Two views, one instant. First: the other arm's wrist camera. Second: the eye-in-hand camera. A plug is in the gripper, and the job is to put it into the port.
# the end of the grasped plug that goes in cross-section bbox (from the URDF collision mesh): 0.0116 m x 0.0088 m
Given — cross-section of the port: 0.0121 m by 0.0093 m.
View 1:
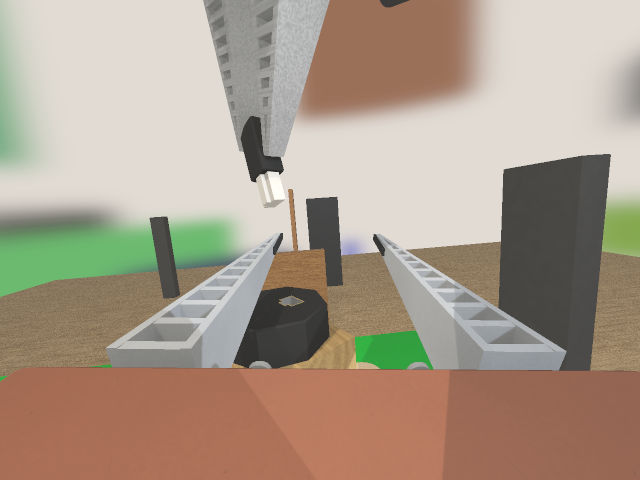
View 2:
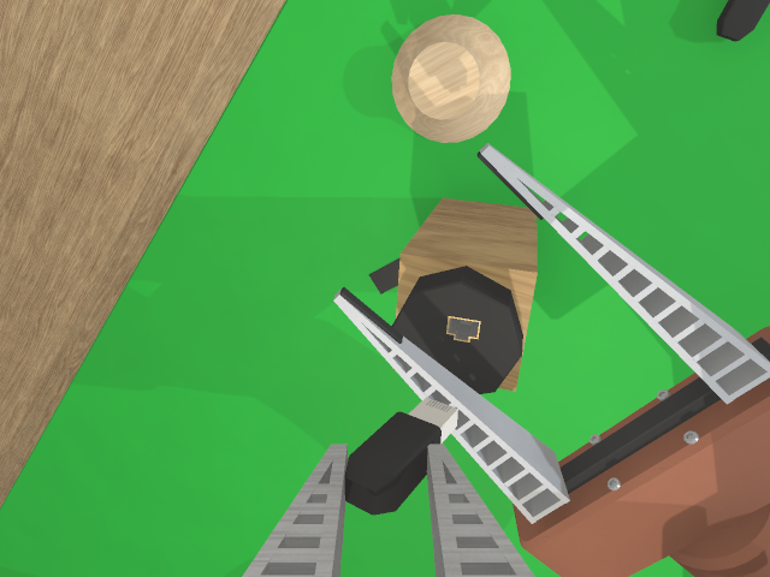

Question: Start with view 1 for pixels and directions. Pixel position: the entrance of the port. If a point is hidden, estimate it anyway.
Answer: [291, 300]

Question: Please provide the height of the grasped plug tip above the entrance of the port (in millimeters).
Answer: 53.5

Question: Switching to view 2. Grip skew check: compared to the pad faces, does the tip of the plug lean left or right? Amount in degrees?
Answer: 33° right

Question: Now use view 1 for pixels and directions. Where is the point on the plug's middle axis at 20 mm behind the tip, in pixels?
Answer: [265, 167]

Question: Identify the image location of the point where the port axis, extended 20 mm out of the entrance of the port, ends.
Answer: [288, 265]

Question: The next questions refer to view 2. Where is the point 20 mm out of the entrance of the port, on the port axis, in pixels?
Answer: [456, 350]

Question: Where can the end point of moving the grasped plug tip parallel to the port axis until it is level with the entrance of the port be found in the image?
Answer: [462, 337]

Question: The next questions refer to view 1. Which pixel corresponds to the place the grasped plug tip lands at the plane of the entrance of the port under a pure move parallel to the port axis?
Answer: [284, 303]

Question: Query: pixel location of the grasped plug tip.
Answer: [274, 203]

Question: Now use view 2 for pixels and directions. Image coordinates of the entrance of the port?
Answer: [463, 327]

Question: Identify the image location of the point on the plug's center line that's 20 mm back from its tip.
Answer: [410, 443]

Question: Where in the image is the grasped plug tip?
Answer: [441, 411]

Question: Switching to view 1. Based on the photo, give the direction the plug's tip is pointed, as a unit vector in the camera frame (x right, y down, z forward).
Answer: [0.26, 0.96, -0.11]

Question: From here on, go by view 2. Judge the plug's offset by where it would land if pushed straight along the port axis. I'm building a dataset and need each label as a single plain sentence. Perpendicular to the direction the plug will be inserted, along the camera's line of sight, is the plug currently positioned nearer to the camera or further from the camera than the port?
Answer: It is positioned further from the camera.

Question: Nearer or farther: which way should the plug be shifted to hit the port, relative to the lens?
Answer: Nearer

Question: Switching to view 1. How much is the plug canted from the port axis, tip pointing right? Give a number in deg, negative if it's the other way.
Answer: 9
